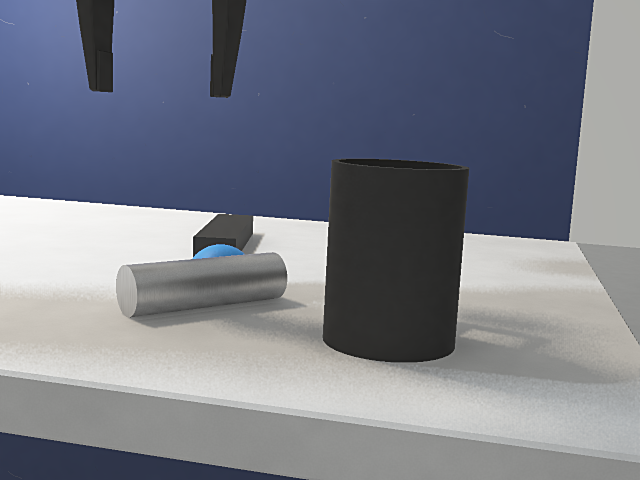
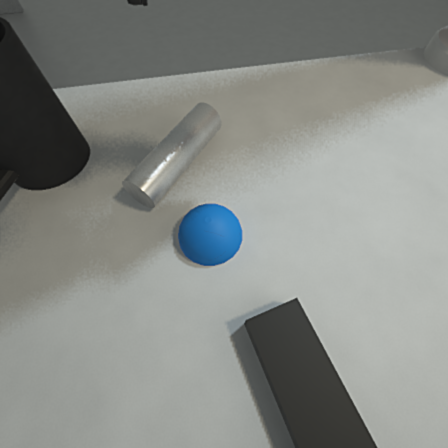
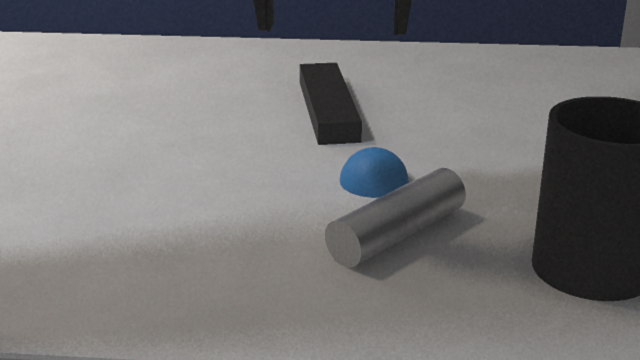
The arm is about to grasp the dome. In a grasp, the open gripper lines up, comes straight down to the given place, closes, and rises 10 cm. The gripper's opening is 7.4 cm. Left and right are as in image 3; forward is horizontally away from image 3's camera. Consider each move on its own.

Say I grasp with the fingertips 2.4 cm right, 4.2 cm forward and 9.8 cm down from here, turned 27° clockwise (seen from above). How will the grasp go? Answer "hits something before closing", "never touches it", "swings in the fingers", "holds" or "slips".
never touches it

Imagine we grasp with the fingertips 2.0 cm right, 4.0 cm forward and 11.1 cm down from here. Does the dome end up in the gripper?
No.
